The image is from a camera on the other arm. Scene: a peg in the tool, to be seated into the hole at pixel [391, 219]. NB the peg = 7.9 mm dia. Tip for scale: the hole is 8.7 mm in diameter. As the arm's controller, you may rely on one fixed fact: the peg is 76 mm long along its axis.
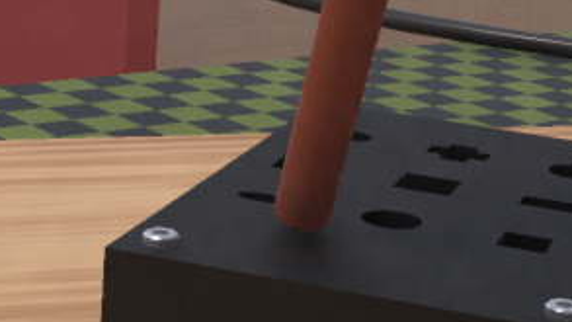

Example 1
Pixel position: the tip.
(300, 217)
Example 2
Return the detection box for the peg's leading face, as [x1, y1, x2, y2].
[279, 204, 321, 231]
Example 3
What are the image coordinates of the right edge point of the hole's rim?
(422, 222)
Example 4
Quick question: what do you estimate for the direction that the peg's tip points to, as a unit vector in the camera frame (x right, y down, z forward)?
[-0.21, 0.77, 0.60]
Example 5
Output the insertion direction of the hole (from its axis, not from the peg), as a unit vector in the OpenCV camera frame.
[-0.09, 0.95, 0.31]
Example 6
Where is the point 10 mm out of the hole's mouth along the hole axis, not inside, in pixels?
(398, 150)
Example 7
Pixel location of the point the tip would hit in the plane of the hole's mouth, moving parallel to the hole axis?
(300, 226)
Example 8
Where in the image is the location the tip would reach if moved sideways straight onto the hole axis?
(392, 211)
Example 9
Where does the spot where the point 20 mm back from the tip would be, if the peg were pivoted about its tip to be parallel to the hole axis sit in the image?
(312, 74)
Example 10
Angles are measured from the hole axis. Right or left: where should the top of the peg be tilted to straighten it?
left
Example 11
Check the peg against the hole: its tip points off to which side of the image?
Left
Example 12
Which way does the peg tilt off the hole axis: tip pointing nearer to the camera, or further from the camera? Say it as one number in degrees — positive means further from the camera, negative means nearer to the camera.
19
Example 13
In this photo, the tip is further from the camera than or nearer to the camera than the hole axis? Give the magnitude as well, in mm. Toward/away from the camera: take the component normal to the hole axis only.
Nearer, 7.1 mm
